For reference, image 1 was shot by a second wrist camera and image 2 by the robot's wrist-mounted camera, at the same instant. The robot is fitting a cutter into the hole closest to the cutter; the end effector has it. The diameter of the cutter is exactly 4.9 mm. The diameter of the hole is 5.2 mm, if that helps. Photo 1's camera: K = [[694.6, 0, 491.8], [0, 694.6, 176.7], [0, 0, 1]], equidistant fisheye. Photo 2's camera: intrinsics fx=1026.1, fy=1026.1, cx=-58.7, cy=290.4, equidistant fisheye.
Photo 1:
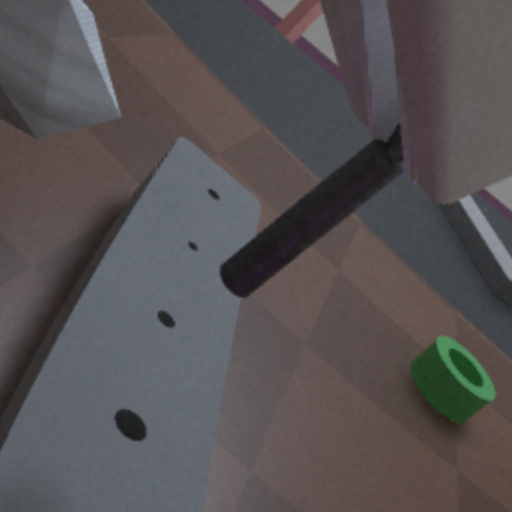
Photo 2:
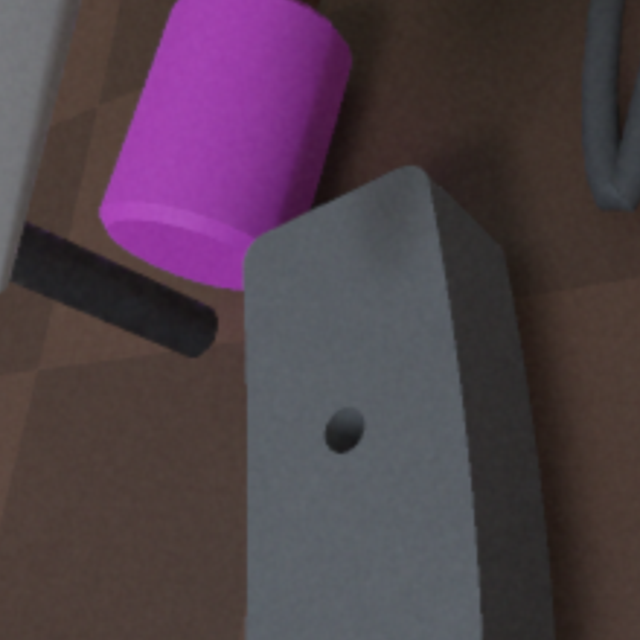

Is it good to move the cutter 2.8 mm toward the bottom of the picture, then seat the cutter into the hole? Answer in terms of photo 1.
No. Swing the cutter's back end 6° toward the top of the picture and 2° to the near side, pivoting on its leading end. Then make that move, and push it straight in.
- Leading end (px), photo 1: (231, 283)
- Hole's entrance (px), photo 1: (130, 424)
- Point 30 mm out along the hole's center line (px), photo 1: (262, 285)
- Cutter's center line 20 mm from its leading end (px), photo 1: (360, 178)
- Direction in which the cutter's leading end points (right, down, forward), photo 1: [-0.79, 0.61, 0.06]
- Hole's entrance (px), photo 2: (344, 430)
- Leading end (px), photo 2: (202, 333)
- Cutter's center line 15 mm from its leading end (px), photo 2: (65, 272)
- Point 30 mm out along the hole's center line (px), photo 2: (159, 324)
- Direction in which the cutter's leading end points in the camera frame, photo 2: [0.85, 0.35, 0.39]
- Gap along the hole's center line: 27.4 mm
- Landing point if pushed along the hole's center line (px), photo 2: (365, 429)
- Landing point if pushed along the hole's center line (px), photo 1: (115, 410)
